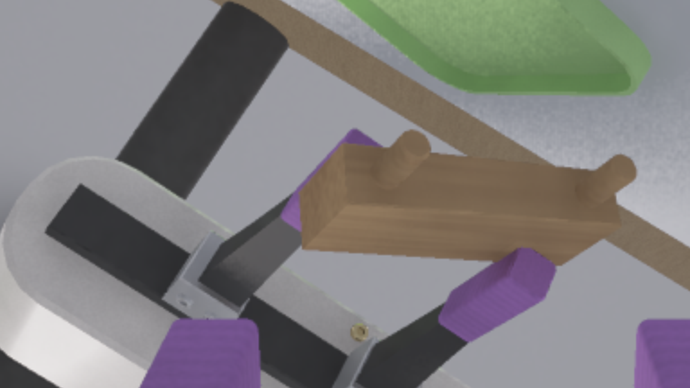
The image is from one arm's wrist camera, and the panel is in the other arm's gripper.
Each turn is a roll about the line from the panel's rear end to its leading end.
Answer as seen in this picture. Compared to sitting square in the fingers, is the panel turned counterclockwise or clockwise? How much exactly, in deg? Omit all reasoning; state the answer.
Counterclockwise, 32 deg

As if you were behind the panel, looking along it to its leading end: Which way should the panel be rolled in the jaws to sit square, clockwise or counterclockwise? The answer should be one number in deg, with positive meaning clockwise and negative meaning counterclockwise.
-32
